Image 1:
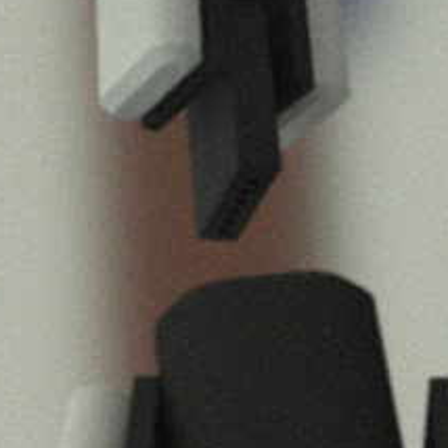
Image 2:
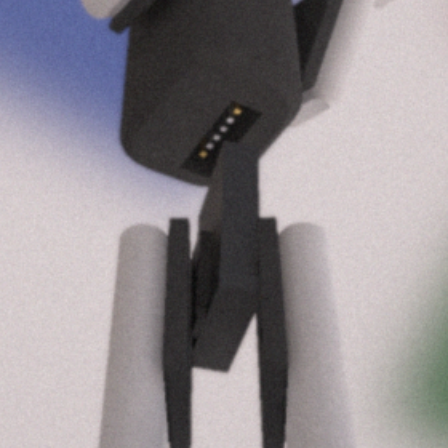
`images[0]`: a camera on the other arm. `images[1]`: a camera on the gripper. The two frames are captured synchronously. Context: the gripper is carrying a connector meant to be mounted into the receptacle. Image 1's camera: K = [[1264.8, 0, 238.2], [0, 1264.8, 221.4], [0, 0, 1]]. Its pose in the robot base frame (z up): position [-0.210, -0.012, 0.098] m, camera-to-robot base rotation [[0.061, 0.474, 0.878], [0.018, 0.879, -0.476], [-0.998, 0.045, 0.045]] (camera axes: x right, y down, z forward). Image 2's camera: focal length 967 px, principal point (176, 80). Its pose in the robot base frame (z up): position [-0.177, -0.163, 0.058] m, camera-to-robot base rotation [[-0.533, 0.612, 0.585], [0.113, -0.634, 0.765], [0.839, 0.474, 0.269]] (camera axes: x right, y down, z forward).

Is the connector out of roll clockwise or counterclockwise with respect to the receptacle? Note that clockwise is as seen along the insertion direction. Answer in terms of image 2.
counterclockwise

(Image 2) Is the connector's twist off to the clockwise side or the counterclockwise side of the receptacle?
counterclockwise

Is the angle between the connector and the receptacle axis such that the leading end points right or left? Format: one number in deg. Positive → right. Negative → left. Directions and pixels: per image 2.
+2

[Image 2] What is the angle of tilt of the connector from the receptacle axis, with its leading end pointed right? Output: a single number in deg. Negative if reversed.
+2

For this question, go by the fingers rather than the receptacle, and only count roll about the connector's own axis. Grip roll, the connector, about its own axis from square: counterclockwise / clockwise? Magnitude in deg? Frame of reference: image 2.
clockwise, 14°

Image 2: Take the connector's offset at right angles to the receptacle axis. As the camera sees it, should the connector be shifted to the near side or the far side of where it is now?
the far side

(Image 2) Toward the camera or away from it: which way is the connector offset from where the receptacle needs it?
Toward

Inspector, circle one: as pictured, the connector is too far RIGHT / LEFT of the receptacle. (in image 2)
Right

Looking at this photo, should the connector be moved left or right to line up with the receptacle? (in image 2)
It should be moved left.
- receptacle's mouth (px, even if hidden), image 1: (235, 332)
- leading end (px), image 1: (237, 206)
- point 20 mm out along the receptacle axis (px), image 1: (212, 162)
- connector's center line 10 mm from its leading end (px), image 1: (229, 124)
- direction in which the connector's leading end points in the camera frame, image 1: [0.09, 0.87, -0.48]
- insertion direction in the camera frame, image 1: [0.13, 0.87, -0.48]
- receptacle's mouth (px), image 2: (220, 141)
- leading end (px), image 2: (227, 181)
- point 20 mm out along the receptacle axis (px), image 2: (221, 256)
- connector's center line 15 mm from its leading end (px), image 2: (225, 276)
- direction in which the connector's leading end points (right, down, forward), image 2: [0.06, -0.67, 0.74]
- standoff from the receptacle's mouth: 11.7 mm
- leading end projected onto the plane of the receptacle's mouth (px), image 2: (226, 117)
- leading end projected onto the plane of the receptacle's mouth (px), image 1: (253, 312)
